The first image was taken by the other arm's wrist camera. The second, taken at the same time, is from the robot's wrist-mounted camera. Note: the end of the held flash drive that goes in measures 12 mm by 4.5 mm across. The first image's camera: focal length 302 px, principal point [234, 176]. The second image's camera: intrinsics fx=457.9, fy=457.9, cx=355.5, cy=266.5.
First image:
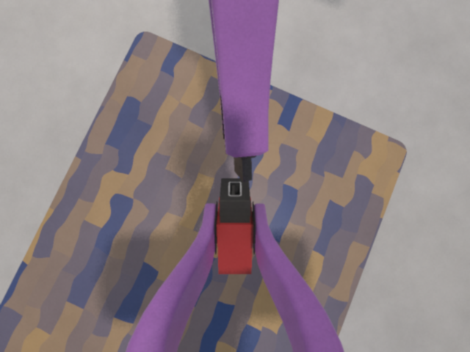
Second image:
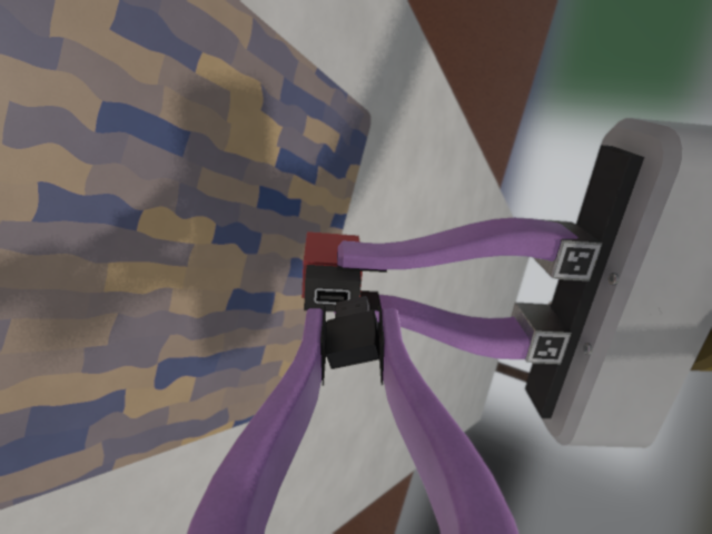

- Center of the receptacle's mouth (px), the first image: [234, 188]
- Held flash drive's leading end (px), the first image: [243, 176]
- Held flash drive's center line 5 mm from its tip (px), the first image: [242, 166]
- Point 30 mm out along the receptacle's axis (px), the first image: [234, 132]
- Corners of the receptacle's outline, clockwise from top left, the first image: [229, 182], [240, 182], [240, 195], [229, 195]
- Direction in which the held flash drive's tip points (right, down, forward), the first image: [0.05, 0.89, 0.44]
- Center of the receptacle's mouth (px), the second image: [332, 296]
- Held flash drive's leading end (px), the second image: [352, 303]
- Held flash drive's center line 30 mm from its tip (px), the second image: [352, 354]
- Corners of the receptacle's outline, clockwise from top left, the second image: [316, 290], [348, 291], [347, 303], [316, 301]
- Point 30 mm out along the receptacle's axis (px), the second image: [332, 339]
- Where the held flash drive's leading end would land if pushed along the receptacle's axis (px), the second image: [351, 289]
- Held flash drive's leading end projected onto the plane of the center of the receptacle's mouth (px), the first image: [242, 196]
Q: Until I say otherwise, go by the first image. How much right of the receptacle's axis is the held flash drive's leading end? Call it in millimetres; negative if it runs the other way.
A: 4
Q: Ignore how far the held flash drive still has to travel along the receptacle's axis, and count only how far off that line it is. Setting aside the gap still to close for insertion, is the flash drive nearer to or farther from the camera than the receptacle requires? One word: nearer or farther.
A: nearer
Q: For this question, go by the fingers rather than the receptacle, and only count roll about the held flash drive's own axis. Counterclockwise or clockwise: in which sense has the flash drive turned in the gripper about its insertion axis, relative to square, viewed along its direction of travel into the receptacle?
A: Counterclockwise
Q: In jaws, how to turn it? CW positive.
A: +14.6°
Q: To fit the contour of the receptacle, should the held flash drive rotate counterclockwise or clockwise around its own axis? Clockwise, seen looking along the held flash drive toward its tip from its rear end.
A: Clockwise
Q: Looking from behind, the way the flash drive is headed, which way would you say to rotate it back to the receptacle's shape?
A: Clockwise.
